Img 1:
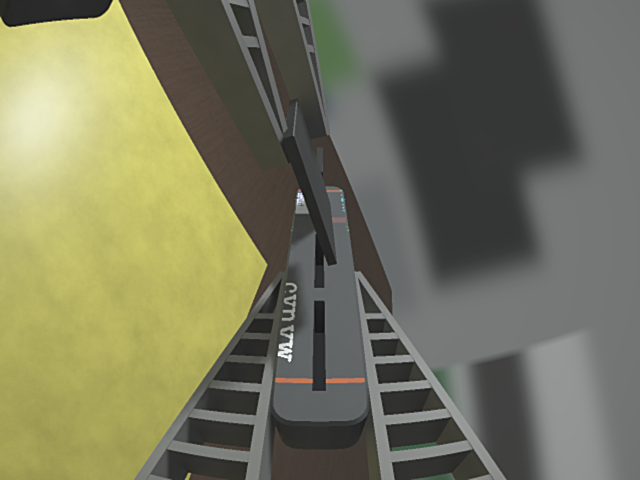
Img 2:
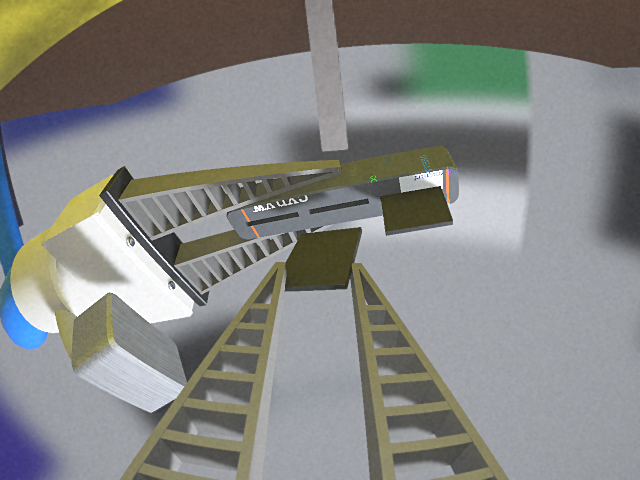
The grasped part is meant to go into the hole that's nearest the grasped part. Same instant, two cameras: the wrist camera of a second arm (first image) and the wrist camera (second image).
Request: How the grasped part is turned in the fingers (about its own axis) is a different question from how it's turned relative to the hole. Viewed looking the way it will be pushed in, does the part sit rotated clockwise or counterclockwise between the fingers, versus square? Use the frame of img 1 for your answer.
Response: counterclockwise

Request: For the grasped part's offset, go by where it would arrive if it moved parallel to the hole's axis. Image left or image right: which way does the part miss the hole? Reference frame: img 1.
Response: Image right

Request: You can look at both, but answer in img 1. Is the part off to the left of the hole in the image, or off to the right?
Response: It's off to the right.

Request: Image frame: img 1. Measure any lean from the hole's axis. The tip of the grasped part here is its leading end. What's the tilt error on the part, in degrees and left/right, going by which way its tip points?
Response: 14.8° right

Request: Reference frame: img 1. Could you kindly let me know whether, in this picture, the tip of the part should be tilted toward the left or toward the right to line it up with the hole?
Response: The tip should be tilted toward the left.

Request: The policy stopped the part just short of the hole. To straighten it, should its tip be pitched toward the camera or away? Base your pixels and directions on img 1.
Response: Its tip should be pitched toward the camera.

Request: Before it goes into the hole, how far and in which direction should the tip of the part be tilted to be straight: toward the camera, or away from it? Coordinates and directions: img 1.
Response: 7.6° toward the camera

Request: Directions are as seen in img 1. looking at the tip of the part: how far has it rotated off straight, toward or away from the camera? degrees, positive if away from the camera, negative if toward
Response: +7.6°

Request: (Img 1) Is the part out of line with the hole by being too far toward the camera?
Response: Yes

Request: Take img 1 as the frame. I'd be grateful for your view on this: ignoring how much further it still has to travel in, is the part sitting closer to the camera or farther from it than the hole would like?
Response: closer

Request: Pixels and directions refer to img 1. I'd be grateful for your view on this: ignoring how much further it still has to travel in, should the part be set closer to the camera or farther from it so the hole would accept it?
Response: farther
